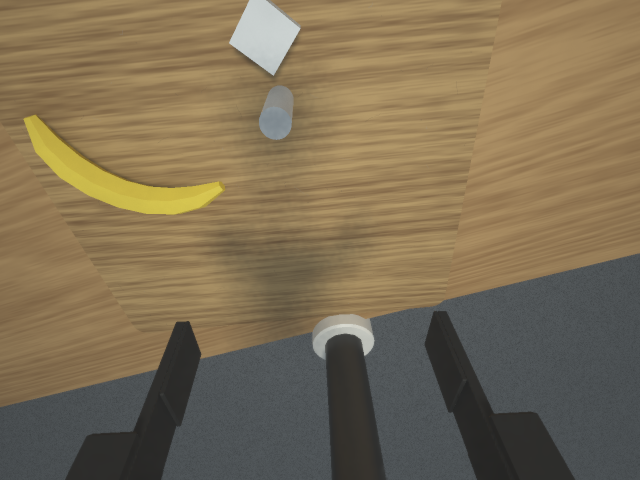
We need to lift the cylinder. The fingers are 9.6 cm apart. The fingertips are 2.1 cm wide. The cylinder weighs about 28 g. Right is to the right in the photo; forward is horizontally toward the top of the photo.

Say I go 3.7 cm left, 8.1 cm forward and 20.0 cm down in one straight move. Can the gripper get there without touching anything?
Yes
